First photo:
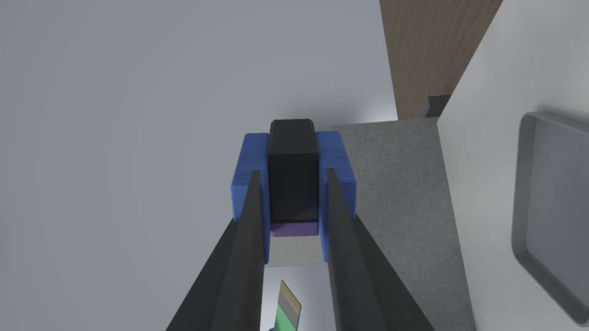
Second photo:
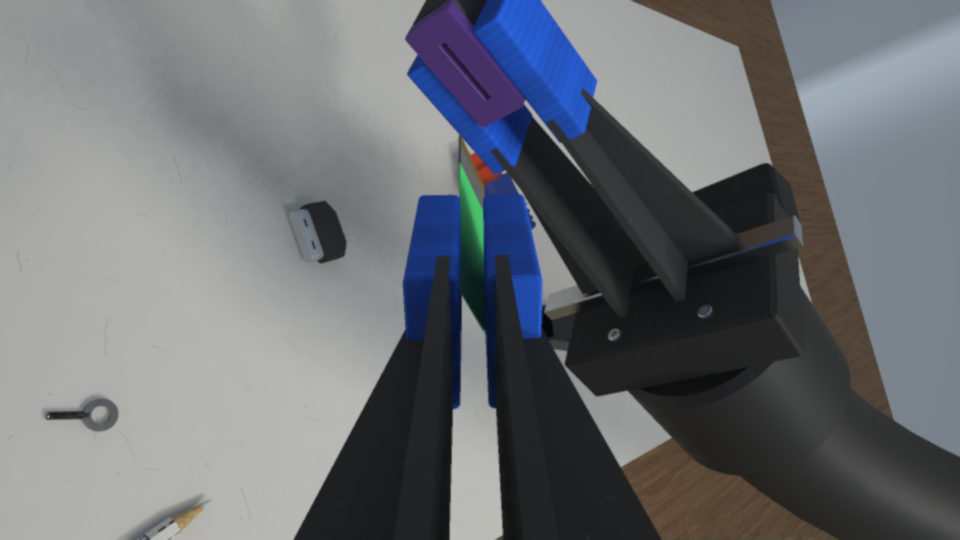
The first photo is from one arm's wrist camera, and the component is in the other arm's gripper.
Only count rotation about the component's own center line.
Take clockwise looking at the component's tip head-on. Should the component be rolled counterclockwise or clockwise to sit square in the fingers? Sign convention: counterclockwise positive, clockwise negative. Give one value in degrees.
18

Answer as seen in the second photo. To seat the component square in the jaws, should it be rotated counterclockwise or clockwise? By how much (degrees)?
Clockwise, 18°
